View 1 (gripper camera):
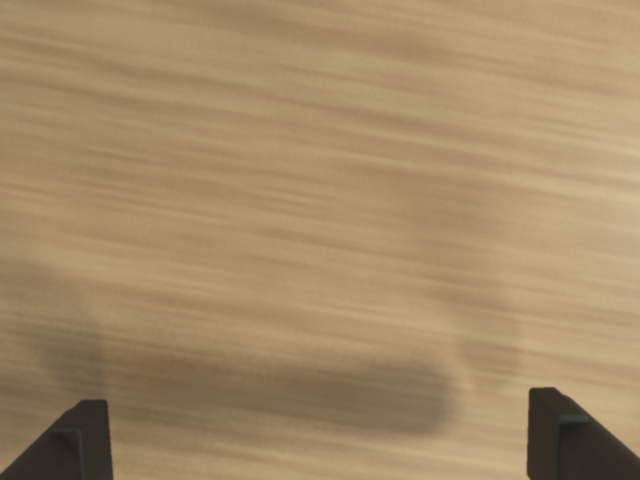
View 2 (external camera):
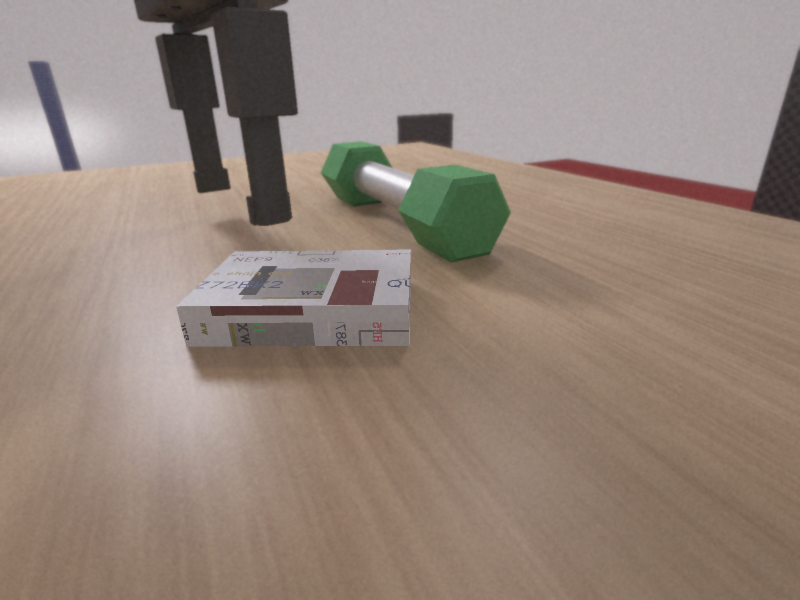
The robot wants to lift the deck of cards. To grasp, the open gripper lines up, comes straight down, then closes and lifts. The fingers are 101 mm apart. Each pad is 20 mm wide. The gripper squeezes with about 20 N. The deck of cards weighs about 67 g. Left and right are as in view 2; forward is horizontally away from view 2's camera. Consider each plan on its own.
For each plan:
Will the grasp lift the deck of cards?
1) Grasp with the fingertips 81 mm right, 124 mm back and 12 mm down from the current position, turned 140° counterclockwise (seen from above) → Yes.
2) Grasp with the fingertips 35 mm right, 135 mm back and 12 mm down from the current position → No.
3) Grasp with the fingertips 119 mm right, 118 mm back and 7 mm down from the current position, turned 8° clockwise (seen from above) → No.
